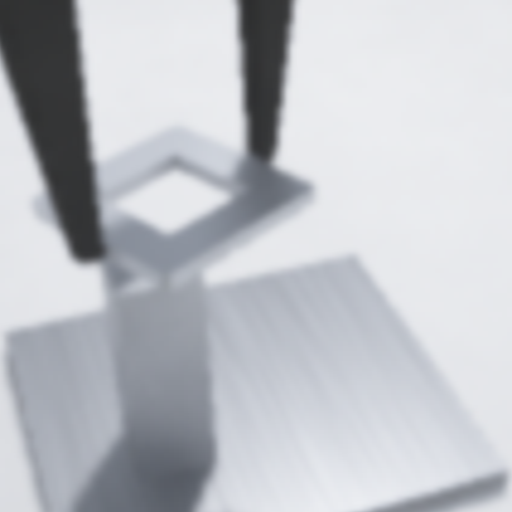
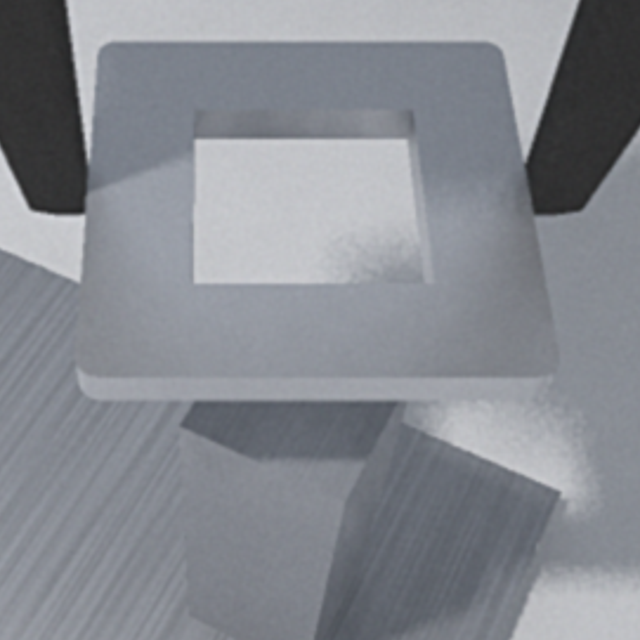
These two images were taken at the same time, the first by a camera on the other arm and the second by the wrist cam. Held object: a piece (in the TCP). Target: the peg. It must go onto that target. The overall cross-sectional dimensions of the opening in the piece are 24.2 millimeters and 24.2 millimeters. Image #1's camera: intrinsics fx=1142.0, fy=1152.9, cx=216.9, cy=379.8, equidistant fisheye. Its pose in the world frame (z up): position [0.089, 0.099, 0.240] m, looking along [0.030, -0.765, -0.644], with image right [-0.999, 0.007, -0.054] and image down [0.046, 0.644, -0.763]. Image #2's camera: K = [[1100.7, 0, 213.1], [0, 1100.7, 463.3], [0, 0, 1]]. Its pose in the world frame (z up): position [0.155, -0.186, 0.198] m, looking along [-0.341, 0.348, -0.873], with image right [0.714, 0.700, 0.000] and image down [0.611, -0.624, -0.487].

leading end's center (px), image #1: [173, 208]
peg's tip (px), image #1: [149, 261]
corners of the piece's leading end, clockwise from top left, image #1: [29, 216], [178, 138], [320, 202], [167, 294]
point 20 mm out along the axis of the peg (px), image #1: [141, 189]
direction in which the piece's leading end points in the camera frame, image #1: [0.05, 0.76, 0.64]
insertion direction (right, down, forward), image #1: [0.05, 0.76, 0.64]
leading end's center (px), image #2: [305, 220]
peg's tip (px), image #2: [300, 394]
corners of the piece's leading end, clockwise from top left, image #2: [101, 70], [493, 70], [551, 401], [78, 401]
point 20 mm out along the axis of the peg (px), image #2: [314, 288]
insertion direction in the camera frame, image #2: [0.00, 0.49, 0.87]
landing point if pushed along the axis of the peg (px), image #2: [294, 323]
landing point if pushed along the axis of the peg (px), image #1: [179, 277]

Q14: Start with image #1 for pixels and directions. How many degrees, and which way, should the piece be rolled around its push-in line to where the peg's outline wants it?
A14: 28° clockwise.

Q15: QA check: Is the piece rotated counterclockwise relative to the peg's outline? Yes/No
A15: Yes

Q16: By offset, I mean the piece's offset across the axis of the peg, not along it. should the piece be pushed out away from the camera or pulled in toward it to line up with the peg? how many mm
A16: pushed out away from the camera, 7.7 mm

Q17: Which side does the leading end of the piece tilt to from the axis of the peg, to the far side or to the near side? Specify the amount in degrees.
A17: 0°
